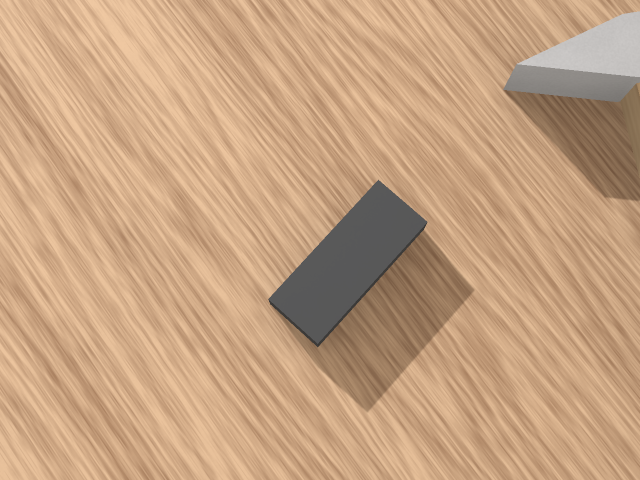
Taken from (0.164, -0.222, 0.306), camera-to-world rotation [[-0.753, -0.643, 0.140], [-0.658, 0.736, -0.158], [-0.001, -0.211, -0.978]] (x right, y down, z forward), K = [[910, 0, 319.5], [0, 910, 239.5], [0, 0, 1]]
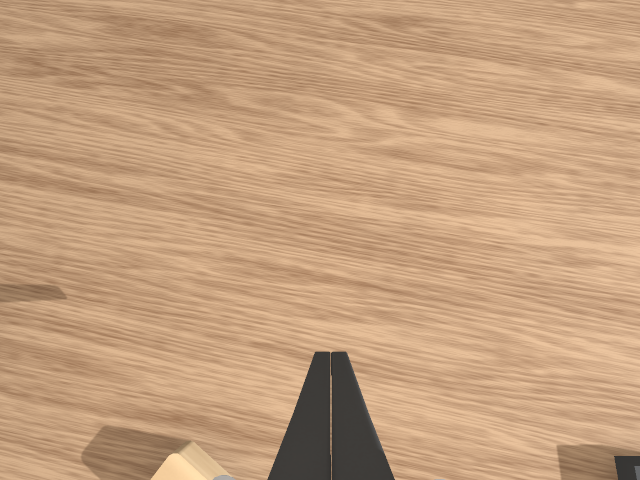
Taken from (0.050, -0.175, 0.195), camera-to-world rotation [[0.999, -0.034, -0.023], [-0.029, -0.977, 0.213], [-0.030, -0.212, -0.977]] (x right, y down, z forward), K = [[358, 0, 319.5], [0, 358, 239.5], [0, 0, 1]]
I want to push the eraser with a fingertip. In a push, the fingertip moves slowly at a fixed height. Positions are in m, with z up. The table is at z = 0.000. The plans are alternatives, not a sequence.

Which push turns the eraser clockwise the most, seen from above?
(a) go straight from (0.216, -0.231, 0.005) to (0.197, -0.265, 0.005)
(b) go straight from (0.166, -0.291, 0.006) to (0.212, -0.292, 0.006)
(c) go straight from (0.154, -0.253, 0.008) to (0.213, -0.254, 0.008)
(c)
